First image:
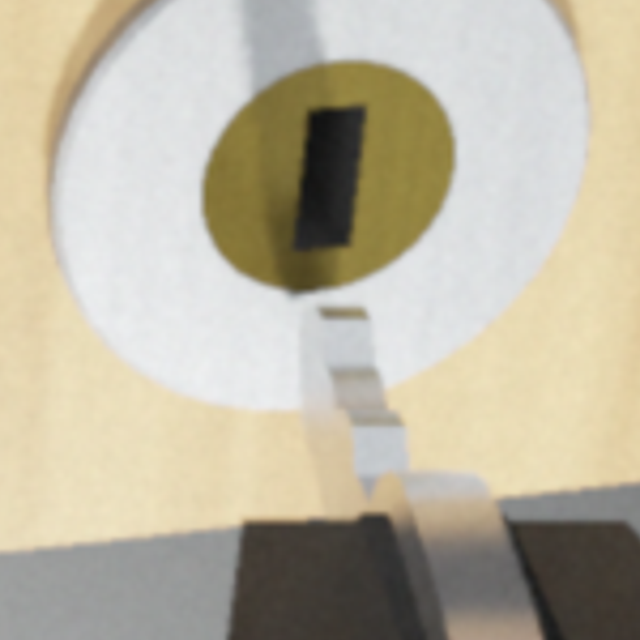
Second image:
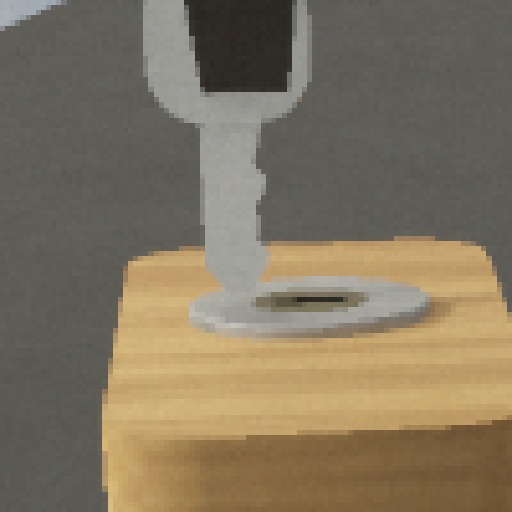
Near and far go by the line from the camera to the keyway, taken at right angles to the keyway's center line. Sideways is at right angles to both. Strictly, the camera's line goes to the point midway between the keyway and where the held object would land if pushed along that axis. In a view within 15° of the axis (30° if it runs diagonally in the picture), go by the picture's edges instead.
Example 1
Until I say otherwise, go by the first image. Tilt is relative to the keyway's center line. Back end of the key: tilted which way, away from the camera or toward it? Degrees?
Toward the camera, 5°
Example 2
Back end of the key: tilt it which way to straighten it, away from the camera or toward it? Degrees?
Away from the camera, 5°
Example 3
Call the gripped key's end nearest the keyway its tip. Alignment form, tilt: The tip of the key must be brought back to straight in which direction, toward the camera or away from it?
The tip must be brought back 5° toward the camera.
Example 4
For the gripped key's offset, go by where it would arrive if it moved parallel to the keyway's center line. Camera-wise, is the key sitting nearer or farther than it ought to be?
farther
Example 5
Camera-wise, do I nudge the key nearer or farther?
nearer
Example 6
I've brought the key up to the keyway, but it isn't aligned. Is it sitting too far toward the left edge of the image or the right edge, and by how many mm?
The left edge, 4 mm
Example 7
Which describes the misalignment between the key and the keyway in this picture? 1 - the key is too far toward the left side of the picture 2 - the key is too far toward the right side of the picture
1
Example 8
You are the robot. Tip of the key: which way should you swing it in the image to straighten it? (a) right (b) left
b
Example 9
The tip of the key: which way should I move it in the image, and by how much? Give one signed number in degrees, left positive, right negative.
8°
